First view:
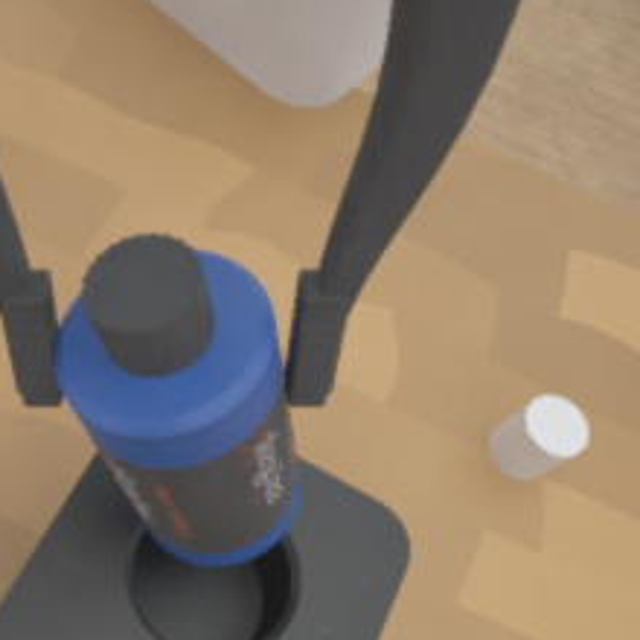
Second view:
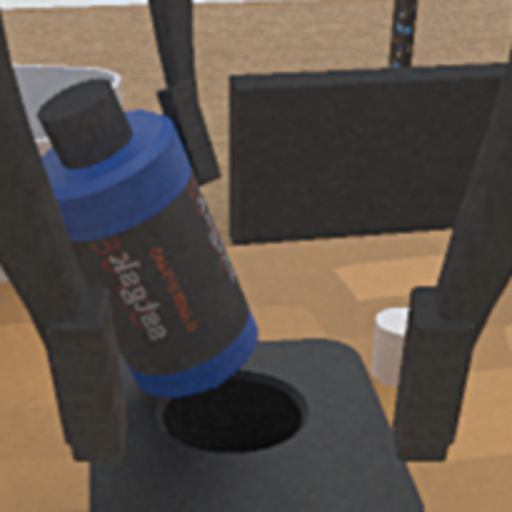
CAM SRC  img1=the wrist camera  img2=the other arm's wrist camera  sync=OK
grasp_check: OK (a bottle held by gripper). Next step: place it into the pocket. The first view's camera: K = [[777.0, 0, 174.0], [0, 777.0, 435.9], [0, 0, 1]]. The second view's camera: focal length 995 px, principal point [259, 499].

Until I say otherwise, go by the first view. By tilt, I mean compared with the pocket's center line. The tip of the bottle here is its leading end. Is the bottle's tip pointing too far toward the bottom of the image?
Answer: Yes
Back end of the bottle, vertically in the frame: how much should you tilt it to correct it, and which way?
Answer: 6°, down
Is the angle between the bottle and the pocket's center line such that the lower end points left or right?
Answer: Right
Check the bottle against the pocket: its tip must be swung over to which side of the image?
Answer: Left
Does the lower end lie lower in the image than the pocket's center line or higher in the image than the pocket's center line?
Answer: Higher
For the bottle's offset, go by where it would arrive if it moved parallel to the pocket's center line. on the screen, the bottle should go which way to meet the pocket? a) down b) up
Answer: a
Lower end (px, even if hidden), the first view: [220, 492]
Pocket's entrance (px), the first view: [214, 571]
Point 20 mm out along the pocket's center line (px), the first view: [233, 550]
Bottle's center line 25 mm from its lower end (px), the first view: [201, 442]
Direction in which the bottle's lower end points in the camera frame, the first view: [0.20, 0.46, 0.86]
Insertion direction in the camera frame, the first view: [-0.15, 0.38, 0.91]
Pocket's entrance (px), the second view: [232, 409]
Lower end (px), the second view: [198, 356]
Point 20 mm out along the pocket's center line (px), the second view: [232, 344]
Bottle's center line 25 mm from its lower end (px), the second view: [162, 283]
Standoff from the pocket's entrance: 8.4 mm
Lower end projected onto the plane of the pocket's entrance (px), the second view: [199, 382]
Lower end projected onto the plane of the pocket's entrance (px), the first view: [213, 503]
